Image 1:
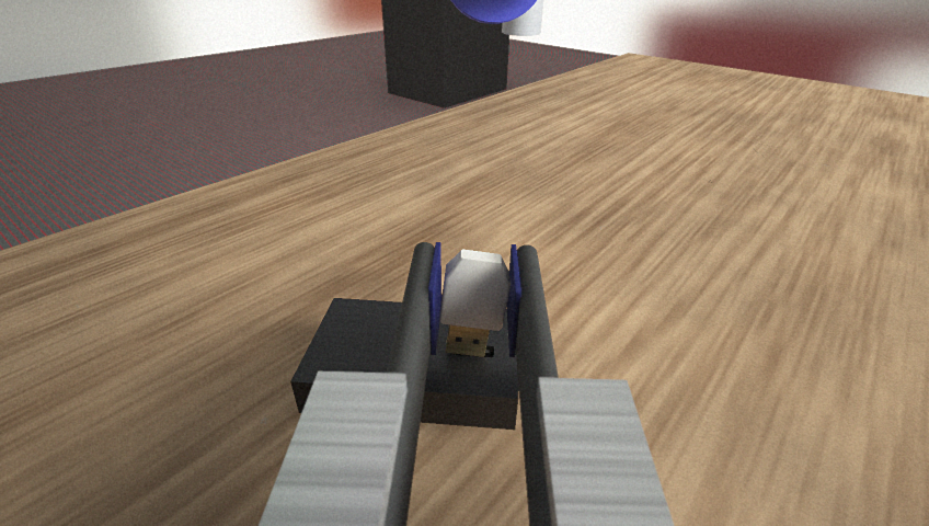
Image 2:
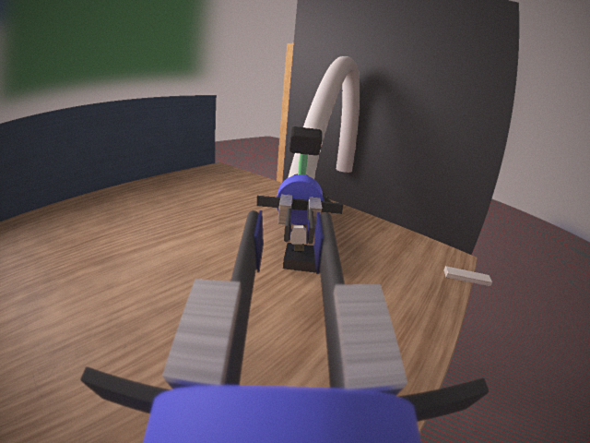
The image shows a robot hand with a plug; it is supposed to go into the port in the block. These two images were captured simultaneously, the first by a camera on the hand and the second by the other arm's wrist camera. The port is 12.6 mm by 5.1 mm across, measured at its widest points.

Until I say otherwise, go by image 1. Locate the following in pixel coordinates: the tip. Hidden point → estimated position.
(465, 350)
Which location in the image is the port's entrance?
(473, 350)
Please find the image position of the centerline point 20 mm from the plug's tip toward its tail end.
(474, 296)
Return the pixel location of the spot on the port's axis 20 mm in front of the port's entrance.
(475, 299)
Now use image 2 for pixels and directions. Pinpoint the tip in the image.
(299, 249)
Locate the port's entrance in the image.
(296, 250)
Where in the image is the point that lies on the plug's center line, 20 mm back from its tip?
(298, 236)
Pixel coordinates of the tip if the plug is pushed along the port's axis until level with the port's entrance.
(299, 250)
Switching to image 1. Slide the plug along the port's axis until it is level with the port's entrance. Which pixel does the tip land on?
(464, 353)
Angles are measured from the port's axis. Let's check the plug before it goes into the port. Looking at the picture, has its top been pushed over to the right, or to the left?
Right
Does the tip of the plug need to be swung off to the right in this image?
Yes.
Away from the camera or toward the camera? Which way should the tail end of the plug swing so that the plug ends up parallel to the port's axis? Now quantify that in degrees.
Toward, 5°
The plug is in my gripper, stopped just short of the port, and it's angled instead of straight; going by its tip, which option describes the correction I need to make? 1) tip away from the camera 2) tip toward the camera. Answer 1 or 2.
1
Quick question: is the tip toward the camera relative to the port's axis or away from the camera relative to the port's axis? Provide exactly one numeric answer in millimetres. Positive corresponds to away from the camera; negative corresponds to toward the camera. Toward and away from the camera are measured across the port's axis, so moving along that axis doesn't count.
-1.2
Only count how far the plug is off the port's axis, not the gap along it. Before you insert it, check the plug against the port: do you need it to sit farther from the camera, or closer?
Farther
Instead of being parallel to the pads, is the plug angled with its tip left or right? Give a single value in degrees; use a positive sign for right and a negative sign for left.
-7
